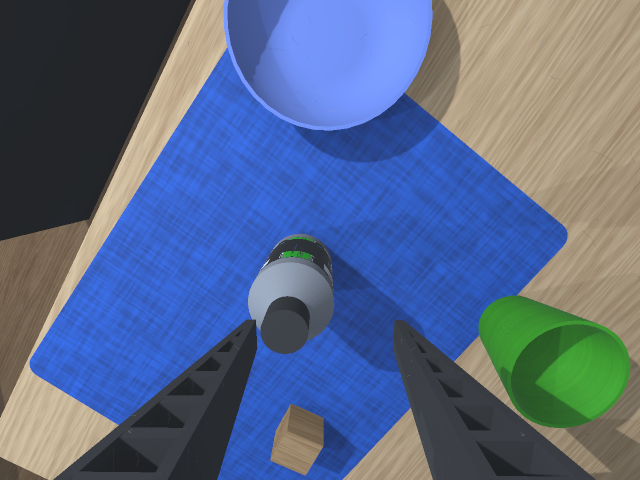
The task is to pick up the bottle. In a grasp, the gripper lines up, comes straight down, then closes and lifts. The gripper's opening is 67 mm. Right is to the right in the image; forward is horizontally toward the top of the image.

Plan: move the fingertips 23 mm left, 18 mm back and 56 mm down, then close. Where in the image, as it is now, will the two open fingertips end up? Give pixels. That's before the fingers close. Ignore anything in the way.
(239, 318) and (341, 318)

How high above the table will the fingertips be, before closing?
111 mm

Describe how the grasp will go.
It's held firmly, and lifts cleanly.

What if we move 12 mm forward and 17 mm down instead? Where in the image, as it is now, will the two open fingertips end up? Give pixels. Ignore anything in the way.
(261, 298) and (388, 299)

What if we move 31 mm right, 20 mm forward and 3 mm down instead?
(320, 293) and (459, 293)

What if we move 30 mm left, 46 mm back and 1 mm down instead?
(202, 414) and (330, 415)

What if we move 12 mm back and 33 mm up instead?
(242, 401) and (408, 402)

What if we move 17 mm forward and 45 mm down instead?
(269, 273) and (380, 273)

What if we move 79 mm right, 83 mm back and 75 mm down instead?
(385, 388) and (475, 389)

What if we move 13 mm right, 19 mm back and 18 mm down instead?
(288, 349) and (409, 350)

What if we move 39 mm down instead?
(269, 302) and (381, 303)
